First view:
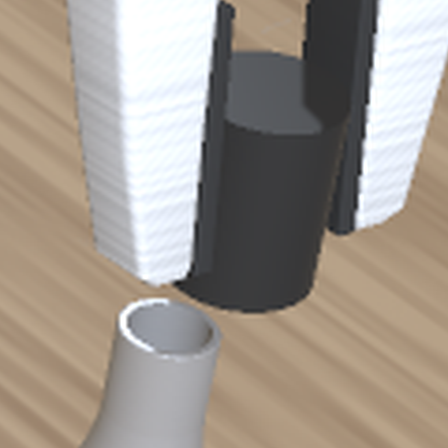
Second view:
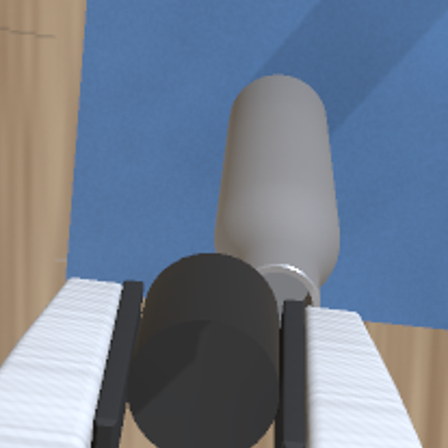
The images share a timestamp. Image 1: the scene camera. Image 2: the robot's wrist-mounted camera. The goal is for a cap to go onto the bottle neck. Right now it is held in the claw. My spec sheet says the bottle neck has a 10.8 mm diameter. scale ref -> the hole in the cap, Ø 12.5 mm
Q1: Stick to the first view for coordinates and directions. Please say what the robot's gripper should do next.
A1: Move the cap 5.4 mm left and 5.6 mm closer to the camera. Then guide it straight on.
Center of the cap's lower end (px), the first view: x=235, y=270
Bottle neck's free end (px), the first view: x=169, y=327
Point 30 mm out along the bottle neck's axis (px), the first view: x=219, y=74
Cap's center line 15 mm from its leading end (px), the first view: x=260, y=145
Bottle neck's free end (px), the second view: x=276, y=306
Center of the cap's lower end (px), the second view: x=210, y=316
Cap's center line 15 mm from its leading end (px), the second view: x=205, y=367
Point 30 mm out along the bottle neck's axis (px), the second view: x=275, y=414
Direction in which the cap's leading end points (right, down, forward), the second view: [0.05, -0.22, 0.97]
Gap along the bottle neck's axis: 4.7 mm
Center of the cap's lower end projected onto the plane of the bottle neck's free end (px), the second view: x=212, y=301
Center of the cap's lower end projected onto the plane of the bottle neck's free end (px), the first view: x=227, y=308

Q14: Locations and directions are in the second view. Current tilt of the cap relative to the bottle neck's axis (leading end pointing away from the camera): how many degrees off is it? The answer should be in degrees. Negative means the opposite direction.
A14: 0
